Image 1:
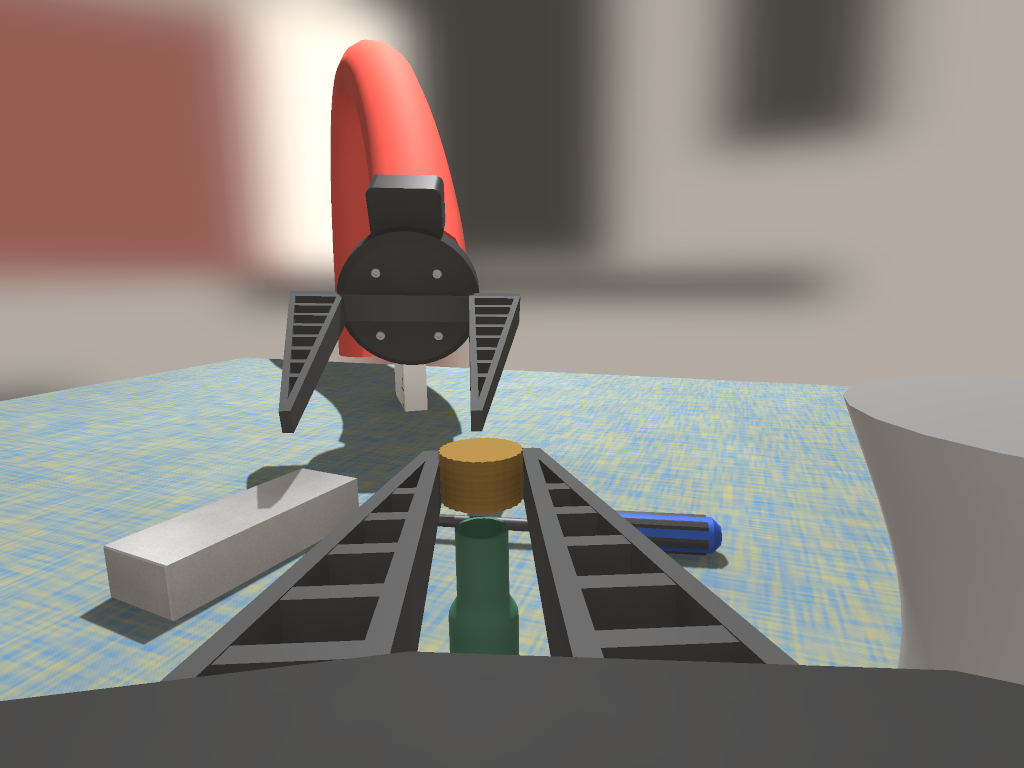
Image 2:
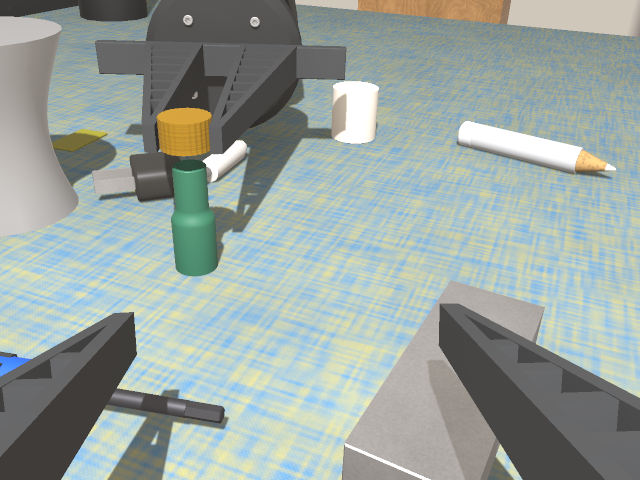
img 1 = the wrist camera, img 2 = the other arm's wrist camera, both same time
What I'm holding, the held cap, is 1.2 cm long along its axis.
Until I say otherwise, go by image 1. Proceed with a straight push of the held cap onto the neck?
Yes. It's lined up and straight, so push it straight on.
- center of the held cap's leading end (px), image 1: (482, 497)
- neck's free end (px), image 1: (481, 527)
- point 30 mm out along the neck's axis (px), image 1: (478, 401)
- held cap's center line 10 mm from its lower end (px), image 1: (481, 455)
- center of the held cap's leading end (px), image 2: (186, 146)
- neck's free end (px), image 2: (189, 165)
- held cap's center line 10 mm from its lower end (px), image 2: (184, 120)
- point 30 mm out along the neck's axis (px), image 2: (182, 84)
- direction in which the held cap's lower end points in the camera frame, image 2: [-0.03, 0.87, 0.49]
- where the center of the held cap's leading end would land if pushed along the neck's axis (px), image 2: (188, 165)
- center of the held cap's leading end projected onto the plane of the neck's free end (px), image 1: (482, 527)
